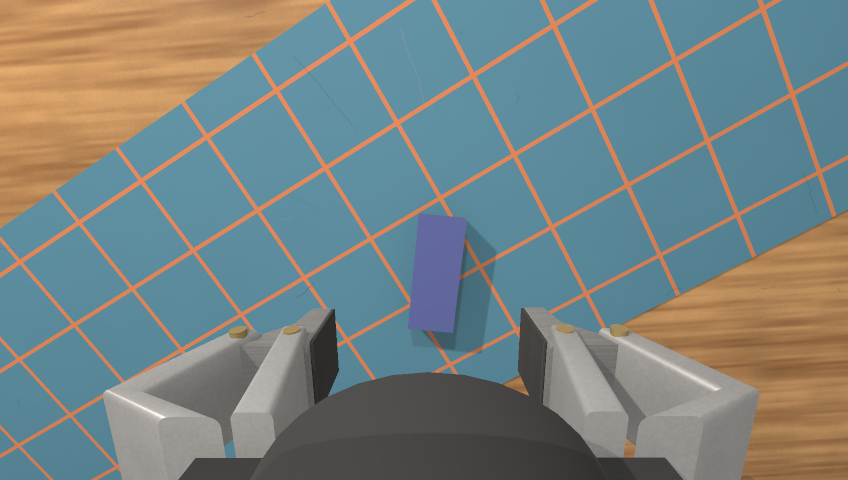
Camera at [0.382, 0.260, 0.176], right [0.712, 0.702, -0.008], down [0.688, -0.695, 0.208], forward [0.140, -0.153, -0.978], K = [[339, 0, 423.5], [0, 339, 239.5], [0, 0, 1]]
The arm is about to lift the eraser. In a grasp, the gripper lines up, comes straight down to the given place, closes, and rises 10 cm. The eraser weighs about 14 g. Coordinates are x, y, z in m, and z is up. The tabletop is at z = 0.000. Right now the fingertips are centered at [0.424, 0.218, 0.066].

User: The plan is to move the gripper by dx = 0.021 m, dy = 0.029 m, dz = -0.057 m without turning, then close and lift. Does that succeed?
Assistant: No

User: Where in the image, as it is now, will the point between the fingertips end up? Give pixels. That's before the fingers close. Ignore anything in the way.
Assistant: [496, 274]

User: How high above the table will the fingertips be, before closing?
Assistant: 0.009 m

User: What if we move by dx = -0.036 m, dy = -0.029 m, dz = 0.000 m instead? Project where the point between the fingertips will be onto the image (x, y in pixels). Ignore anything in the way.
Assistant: [295, 327]

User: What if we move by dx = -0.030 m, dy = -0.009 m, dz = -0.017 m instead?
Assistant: [357, 285]
